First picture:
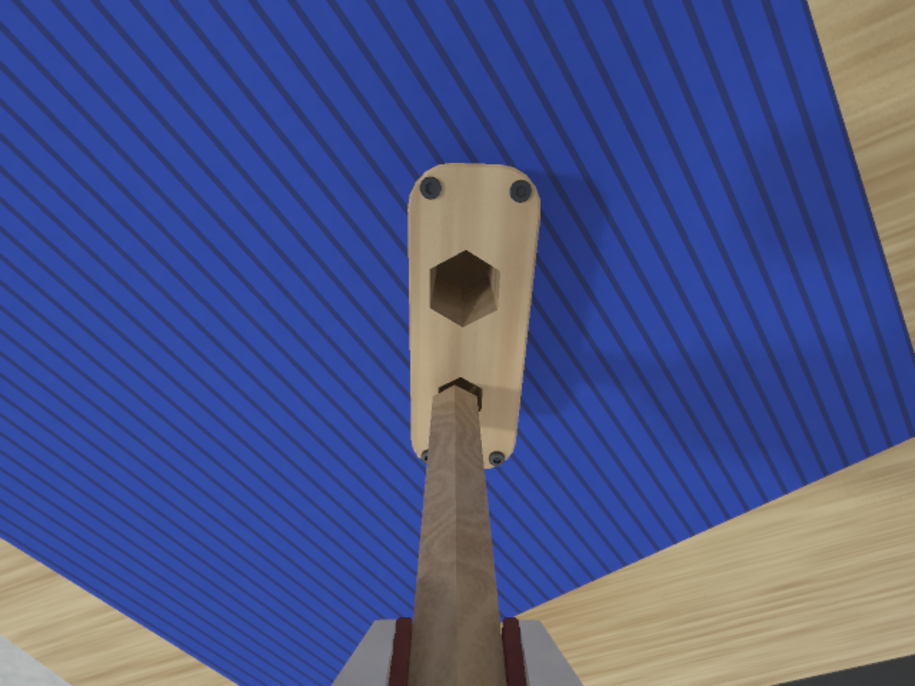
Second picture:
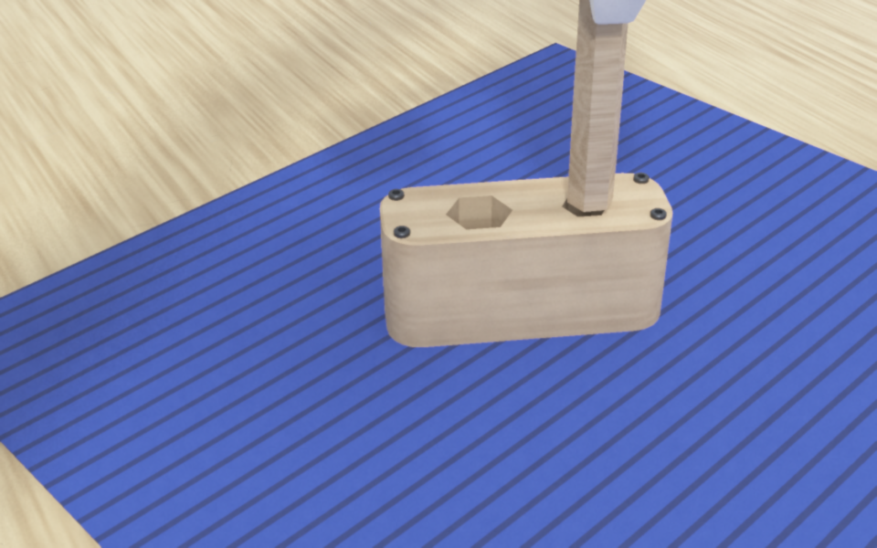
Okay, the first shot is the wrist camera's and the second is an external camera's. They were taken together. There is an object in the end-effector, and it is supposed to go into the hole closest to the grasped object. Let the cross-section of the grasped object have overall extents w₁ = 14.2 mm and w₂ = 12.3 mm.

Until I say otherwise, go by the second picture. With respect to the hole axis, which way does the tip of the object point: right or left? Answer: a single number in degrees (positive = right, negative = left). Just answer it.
0

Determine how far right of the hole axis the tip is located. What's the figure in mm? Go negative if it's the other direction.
1.3

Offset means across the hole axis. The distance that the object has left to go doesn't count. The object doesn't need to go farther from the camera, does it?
Yes, it does.

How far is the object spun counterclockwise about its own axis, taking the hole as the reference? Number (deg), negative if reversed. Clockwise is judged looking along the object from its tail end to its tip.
2
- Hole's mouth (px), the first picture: [459, 399]
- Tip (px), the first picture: [454, 407]
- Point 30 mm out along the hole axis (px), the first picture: [460, 471]
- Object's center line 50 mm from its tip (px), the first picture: [456, 567]
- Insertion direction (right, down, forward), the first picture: [0.00, -0.40, 0.92]
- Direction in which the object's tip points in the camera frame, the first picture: [-0.01, -0.40, 0.92]
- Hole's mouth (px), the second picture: [585, 204]
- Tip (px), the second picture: [590, 200]
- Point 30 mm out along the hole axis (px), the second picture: [591, 117]
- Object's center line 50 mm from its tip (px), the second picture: [601, 46]
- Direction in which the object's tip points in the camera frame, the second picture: [0.01, 0.82, 0.58]
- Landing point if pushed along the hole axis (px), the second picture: [589, 207]
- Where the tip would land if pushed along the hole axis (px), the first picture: [454, 402]
